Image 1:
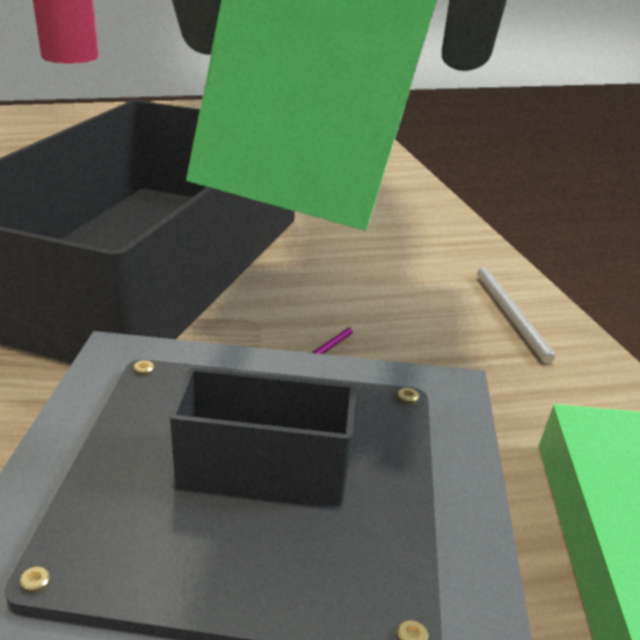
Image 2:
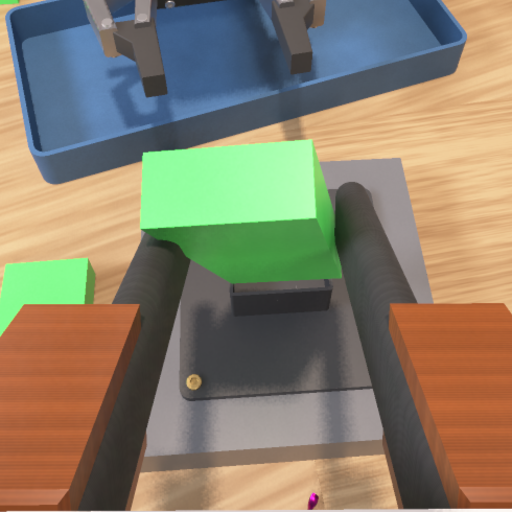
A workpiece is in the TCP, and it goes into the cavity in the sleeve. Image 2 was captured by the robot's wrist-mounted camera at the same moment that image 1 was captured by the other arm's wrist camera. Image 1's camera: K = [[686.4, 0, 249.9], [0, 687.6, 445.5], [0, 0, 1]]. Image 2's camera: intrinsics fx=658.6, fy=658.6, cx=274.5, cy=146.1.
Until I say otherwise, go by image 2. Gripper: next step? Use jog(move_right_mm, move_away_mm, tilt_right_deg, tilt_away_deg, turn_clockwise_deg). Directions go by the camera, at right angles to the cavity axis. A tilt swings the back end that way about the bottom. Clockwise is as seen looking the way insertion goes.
jog(-1.6, 13.8, 9, 18, -4)
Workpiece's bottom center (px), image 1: (281, 203)
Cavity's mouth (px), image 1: (265, 400)
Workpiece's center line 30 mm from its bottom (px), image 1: (325, 30)
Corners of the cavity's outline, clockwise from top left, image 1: (193, 370), (350, 387), (346, 434), (175, 414)
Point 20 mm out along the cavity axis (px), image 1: (268, 318)
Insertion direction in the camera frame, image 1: [-0.01, 0.77, 0.64]
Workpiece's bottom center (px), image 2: (285, 255)
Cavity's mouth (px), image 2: (279, 269)
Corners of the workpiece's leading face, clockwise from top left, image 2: (231, 234), (338, 227), (341, 278), (231, 283)
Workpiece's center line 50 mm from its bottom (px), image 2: (257, 222)
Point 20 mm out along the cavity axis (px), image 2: (280, 243)
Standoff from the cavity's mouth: 3.8 cm
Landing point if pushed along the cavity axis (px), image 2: (282, 303)
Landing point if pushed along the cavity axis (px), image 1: (274, 365)
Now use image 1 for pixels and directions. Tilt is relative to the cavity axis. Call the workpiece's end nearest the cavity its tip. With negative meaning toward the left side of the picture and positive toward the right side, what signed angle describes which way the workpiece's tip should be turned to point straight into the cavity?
+12°
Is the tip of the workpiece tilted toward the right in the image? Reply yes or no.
no
